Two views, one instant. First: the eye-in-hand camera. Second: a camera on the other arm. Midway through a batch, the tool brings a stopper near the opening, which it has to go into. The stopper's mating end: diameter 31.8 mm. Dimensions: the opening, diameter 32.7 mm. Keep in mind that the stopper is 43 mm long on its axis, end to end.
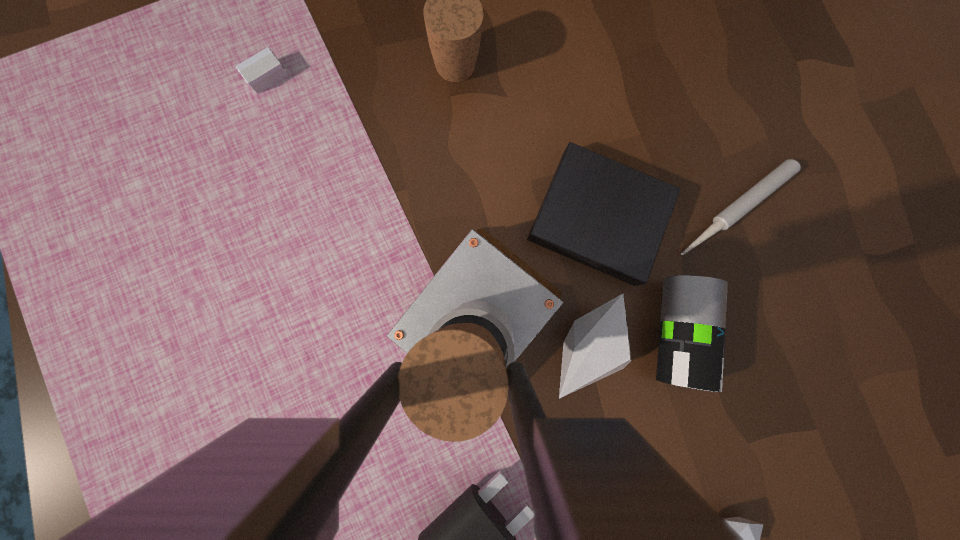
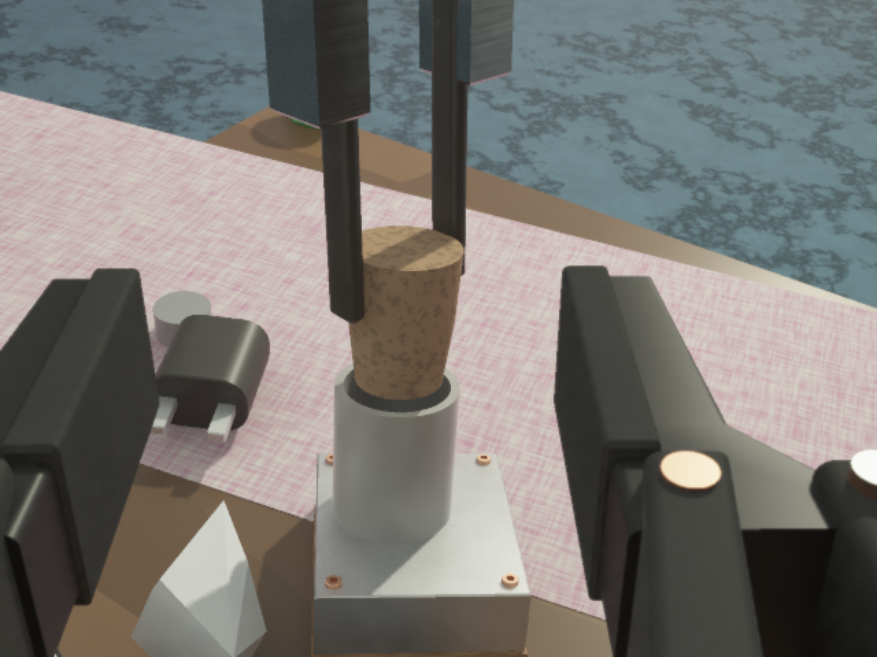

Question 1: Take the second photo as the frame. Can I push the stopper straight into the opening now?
Yes. It's lined up and straight, so push it straight in.
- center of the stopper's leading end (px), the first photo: (467,354)
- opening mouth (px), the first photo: (468,353)
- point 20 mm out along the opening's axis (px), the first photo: (463,365)
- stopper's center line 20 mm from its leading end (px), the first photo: (461,367)
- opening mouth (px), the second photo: (397,384)
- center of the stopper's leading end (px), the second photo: (398,377)
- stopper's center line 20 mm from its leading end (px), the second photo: (401,318)
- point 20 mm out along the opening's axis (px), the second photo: (400,325)
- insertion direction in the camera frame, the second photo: [-0.06, 0.89, 0.44]
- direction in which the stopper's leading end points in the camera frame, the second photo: [-0.06, 0.89, 0.44]
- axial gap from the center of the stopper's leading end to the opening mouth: 2 mm
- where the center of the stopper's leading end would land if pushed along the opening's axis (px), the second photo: (398,384)
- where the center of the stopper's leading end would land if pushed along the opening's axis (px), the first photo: (468,353)
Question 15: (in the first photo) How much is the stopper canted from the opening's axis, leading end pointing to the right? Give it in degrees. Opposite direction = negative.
0
